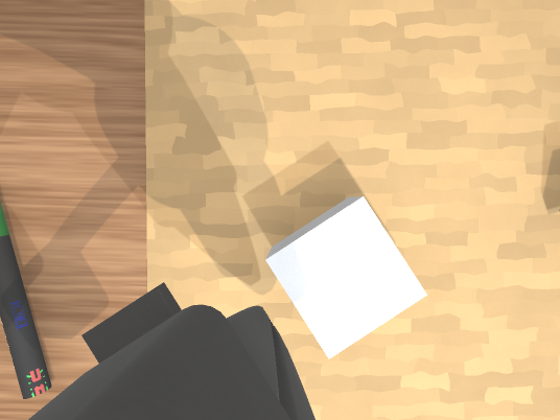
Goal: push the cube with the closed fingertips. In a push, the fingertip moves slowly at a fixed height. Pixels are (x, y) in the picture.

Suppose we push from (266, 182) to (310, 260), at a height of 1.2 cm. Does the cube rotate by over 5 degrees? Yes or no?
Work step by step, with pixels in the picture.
In the picture, it goes mostly down.
The center of mass is at (340, 268). Projected to the push's height, it's at (337, 263).
The push's line passes left of the center of mass.
Pushing down, left of the center of mass, turns it counterclockwise.
Answer: Yes
